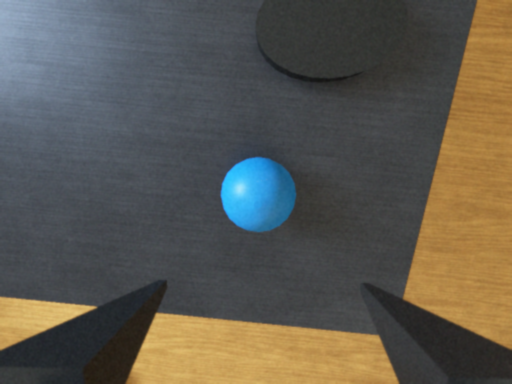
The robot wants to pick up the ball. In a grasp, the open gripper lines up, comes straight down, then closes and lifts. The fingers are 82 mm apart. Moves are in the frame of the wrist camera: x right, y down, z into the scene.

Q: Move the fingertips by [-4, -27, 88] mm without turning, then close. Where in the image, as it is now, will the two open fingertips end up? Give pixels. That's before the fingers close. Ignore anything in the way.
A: [199, 208] and [310, 209]

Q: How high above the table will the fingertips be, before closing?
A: 75 mm

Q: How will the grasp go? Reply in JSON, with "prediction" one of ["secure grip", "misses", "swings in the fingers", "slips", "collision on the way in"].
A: {"prediction": "misses"}
